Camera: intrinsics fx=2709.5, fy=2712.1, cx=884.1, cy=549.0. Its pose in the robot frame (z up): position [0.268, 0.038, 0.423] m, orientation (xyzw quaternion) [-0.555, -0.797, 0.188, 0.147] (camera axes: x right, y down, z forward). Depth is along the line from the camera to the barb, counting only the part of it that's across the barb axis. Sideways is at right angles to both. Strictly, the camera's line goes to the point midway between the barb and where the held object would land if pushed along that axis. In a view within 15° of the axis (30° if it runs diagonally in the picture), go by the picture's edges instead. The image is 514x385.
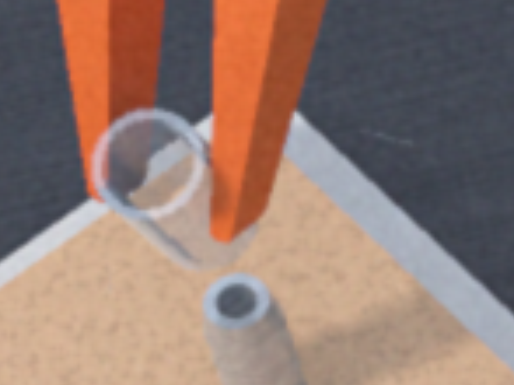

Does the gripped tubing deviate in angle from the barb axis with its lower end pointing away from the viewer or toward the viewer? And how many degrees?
away, 13°

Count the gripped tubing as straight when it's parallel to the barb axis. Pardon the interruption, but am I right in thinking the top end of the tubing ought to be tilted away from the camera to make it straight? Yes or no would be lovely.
Yes

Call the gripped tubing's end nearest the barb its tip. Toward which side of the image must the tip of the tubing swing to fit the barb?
Left

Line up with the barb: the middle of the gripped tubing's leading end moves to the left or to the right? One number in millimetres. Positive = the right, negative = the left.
0.2

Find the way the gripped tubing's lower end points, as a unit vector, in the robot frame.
[-0.31, 0.01, -0.95]

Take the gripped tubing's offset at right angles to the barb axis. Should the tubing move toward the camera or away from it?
toward

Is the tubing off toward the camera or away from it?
away

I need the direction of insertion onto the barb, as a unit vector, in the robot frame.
[0.00, 0.00, -1.00]

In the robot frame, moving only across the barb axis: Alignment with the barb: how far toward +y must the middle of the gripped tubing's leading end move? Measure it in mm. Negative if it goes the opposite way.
2.7

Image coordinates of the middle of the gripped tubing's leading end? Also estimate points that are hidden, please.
(207, 219)

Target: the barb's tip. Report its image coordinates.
(236, 301)

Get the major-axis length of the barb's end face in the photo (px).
67 px

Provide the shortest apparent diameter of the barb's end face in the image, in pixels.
54 px

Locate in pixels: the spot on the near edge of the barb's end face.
(245, 327)

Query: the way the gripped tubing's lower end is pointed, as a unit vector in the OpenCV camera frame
[0.09, 0.19, 0.98]

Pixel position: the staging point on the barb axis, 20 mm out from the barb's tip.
(212, 232)

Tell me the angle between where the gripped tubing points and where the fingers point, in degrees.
49°

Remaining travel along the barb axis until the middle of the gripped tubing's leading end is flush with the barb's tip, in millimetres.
18.5 mm

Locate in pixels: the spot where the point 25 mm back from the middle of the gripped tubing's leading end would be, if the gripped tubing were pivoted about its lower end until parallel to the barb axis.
(174, 125)

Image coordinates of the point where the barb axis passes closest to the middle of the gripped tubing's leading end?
(214, 238)

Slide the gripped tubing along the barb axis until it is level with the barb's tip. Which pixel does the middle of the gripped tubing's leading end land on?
(229, 282)
